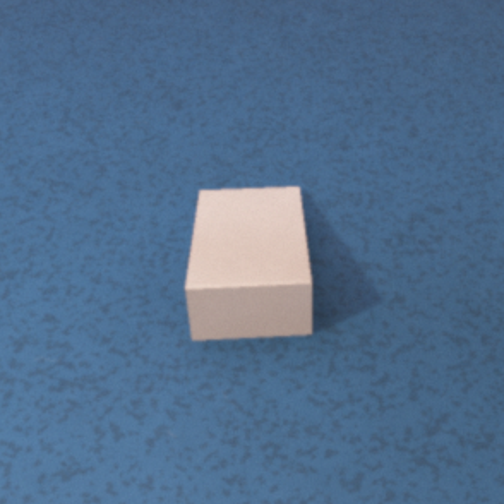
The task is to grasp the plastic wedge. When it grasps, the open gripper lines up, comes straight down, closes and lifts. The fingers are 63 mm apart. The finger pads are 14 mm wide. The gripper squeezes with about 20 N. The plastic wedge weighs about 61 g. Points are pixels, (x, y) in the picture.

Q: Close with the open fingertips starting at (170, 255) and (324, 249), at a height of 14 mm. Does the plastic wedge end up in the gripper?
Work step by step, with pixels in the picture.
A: Way in: clear.
The fingers overlap it by 6 mm from their tips.
Width at the pads: 46 mm
Once gripped, the pads press on it head-on.
Weight: about 61 g
Center of mass: (250, 261), 0 mm horizontally from the middle of where it's gripped
The pads can hold that.
Answer: Yes
